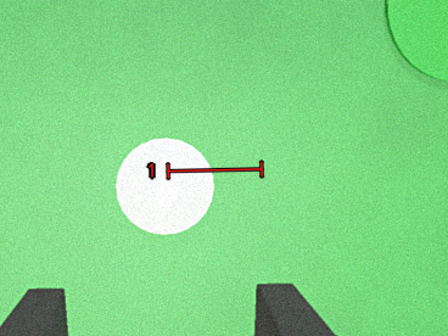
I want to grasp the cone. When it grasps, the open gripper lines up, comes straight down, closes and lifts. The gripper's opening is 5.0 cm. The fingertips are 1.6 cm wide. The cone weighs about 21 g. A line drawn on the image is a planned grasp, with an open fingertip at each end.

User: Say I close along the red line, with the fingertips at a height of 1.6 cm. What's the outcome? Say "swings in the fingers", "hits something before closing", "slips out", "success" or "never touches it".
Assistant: hits something before closing
